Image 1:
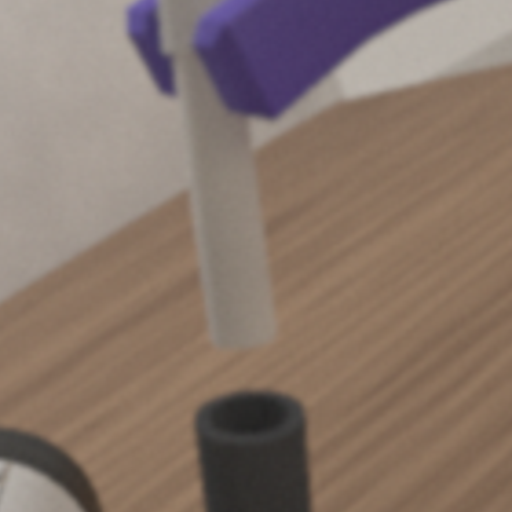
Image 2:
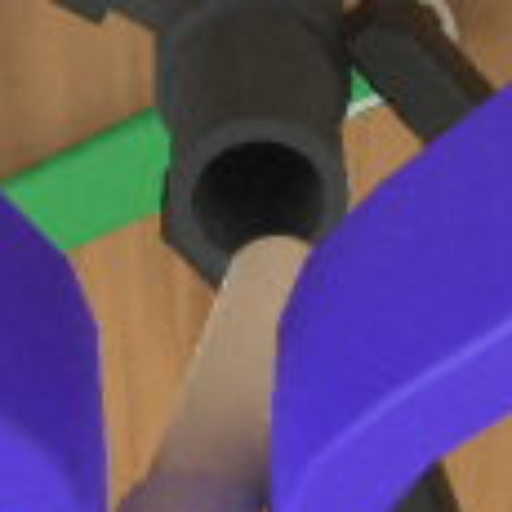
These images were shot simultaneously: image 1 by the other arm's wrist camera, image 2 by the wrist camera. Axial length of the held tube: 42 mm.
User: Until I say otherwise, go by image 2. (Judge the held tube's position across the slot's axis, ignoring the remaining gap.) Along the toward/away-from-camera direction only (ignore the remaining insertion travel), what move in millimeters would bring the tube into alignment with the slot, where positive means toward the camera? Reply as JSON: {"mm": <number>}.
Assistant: {"mm": 0.8}

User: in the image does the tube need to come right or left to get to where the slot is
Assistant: left

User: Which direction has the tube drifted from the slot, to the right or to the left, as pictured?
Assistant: It has drifted to the right.

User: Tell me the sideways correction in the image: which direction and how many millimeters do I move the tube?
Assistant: Left, 1.4 mm

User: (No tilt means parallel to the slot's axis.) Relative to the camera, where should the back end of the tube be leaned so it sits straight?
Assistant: Away from the camera

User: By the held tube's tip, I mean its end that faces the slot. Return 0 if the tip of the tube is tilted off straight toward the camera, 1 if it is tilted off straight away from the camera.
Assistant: 1

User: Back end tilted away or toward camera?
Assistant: toward

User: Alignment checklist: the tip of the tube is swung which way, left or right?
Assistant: right
